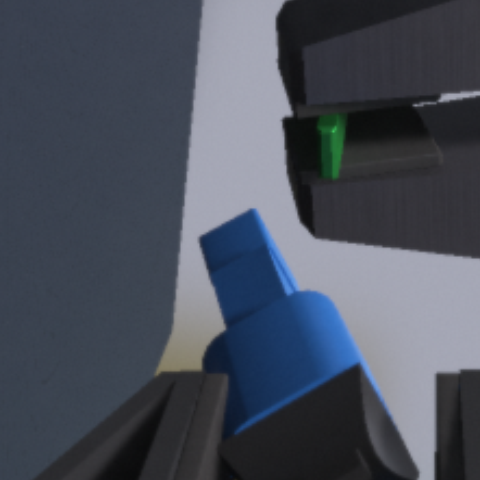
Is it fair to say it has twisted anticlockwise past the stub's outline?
Yes

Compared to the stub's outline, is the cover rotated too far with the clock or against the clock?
against

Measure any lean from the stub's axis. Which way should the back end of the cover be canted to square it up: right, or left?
It should be canted left.

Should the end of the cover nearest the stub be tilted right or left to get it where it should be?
right

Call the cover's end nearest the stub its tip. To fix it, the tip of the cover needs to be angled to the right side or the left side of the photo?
It needs to be angled to the right side.

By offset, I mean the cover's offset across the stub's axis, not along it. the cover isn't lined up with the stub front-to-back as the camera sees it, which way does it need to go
forward, toward the camera

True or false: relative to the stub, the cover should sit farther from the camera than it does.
False

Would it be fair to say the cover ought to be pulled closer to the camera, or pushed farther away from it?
pulled

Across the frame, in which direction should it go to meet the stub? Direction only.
right

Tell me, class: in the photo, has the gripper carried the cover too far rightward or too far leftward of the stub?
It has carried it too far leftward.
